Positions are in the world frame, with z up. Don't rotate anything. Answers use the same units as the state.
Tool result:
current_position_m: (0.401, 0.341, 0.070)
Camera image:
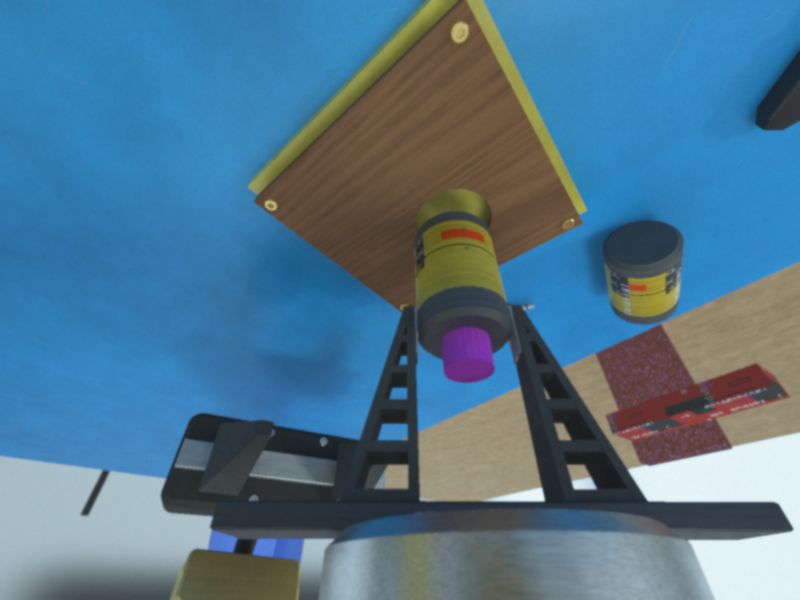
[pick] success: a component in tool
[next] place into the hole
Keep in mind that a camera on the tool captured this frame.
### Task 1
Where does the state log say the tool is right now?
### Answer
(0.401, 0.341, 0.070)
